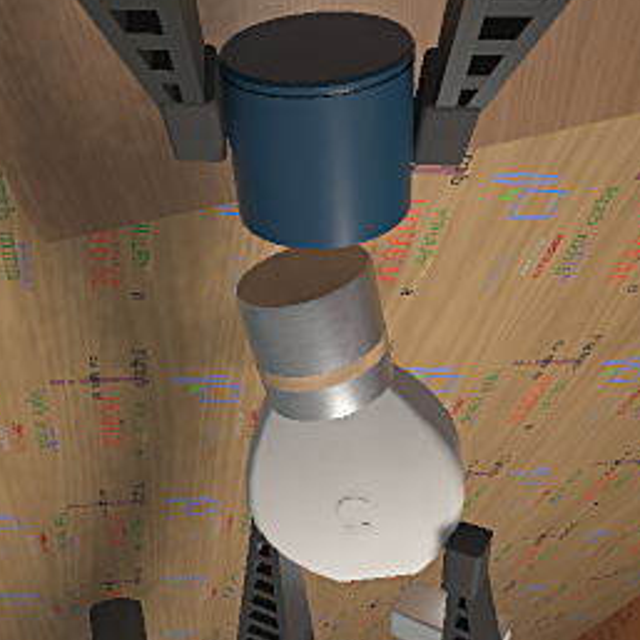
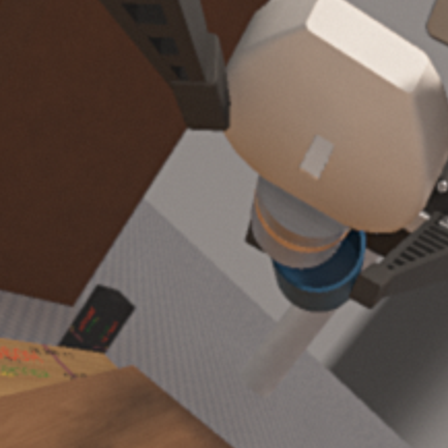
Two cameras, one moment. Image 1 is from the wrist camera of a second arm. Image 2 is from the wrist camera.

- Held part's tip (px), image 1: (301, 272)
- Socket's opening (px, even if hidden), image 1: (324, 204)
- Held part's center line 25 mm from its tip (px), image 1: (327, 370)
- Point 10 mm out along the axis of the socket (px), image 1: (327, 250)
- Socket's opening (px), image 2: (317, 243)
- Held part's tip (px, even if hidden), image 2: (297, 222)
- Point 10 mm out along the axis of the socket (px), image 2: (316, 232)
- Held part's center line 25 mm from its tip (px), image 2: (310, 189)
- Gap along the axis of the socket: 0.0161 m
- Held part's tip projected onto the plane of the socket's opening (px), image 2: (299, 240)
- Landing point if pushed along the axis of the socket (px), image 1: (295, 200)
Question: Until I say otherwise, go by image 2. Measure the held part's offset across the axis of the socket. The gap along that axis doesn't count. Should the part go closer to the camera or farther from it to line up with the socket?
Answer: Closer
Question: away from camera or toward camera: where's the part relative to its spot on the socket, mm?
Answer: away from camera, 1.5 mm
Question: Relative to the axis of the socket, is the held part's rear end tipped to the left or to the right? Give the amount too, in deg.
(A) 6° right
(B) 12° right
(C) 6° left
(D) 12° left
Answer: B
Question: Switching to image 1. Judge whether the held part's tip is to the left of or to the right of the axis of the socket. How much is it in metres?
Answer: Left, 0.0060 m
